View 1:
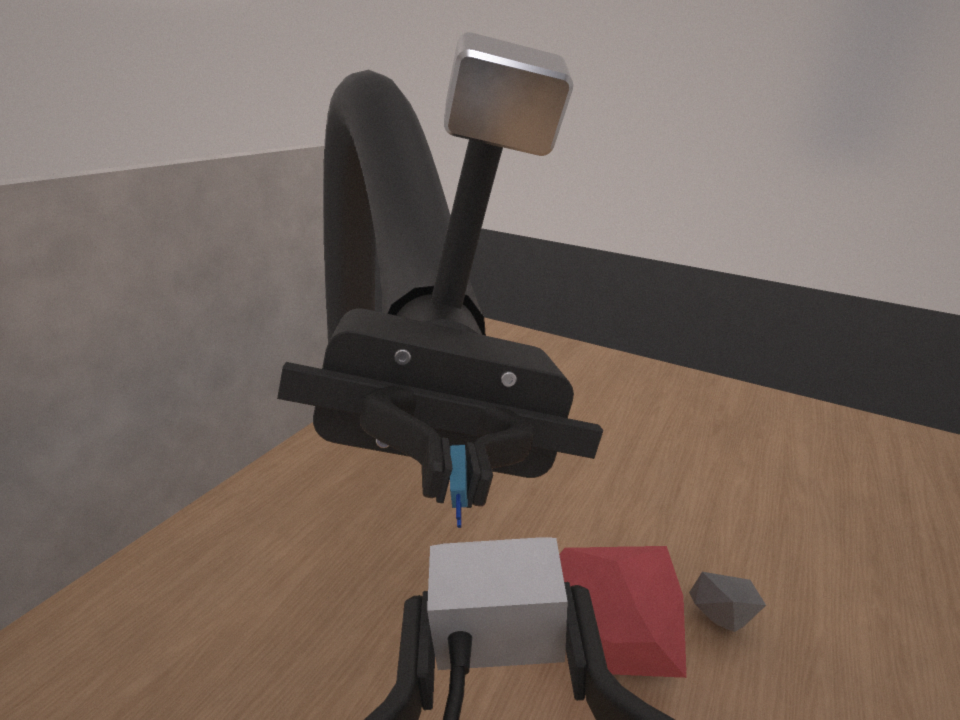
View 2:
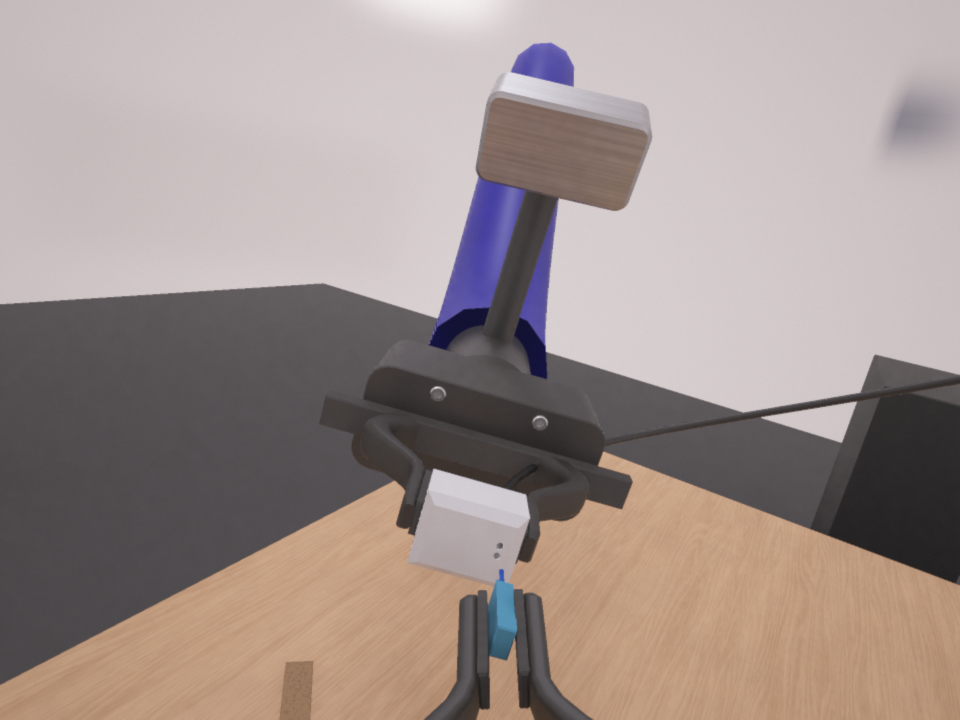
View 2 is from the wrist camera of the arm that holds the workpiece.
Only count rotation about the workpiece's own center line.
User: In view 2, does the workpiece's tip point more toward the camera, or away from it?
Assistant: Away
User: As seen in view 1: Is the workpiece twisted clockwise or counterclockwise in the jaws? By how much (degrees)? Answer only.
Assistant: Counterclockwise, 18.6 deg
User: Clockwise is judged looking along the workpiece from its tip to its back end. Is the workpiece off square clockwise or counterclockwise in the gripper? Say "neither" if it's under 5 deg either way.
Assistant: Counterclockwise
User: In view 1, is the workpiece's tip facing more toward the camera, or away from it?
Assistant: Toward
